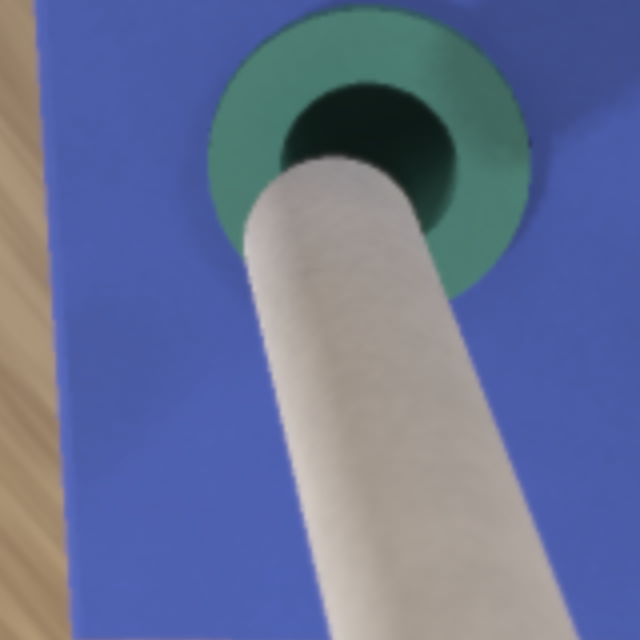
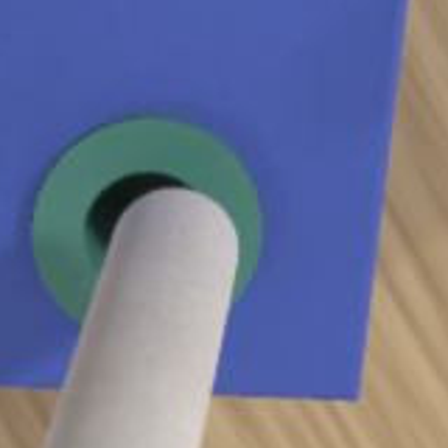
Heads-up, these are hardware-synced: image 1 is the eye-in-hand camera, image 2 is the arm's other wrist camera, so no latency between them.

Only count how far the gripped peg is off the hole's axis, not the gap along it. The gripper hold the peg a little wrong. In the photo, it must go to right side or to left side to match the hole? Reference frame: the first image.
Right side
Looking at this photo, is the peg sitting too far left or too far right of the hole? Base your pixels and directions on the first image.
It's sitting too far left.
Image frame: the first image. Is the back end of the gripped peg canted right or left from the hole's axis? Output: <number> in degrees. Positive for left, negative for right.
-7
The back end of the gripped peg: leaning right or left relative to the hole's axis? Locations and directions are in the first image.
right
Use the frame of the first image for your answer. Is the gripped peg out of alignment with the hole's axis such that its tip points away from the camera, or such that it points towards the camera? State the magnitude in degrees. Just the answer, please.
away, 3°
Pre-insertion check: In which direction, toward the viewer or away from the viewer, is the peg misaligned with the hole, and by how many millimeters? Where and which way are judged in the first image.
Away from the viewer, 1.6 mm
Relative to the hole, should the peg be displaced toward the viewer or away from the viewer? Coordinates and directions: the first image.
Toward the viewer
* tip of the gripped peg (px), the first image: [331, 243]
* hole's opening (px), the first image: [369, 169]
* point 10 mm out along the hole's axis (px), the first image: [367, 235]
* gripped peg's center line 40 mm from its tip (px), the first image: [424, 548]
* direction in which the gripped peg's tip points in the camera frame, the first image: [-0.16, -0.50, 0.85]
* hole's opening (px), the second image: [147, 234]
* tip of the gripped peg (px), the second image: [175, 250]
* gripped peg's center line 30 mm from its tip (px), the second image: [127, 429]
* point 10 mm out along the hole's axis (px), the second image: [148, 280]
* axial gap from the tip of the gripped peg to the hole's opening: 7.5 mm
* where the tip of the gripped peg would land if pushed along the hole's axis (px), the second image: [173, 216]
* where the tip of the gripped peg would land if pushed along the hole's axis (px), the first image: [334, 194]
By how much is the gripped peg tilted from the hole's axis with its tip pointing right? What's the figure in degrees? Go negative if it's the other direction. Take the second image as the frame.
7
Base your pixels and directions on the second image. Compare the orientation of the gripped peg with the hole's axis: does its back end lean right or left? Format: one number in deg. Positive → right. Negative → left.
-7
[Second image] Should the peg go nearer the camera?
No
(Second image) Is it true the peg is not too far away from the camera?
Yes
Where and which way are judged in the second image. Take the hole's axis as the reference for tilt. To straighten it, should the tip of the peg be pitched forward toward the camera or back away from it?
The tip should be pitched back away from the camera.
